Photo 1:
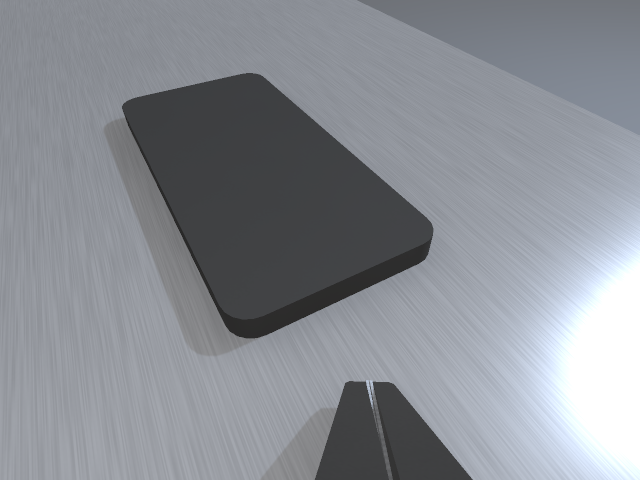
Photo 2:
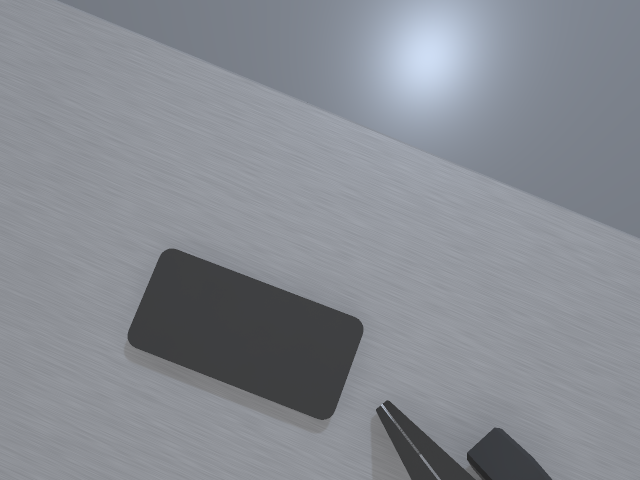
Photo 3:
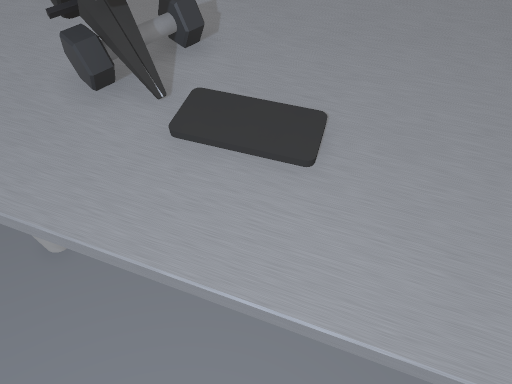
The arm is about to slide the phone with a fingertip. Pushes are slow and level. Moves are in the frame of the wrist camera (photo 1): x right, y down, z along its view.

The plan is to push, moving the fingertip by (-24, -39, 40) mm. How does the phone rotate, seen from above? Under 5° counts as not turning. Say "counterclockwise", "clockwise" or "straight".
straight
